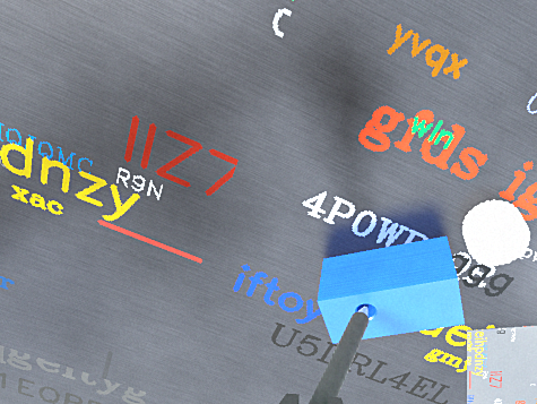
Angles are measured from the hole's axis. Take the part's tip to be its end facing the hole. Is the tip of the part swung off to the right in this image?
Yes.

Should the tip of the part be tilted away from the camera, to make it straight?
No

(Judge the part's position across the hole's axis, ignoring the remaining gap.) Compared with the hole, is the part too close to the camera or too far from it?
Too close

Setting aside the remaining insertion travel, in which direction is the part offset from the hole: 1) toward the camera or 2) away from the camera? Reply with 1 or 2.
1

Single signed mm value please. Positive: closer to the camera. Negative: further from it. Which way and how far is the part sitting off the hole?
5
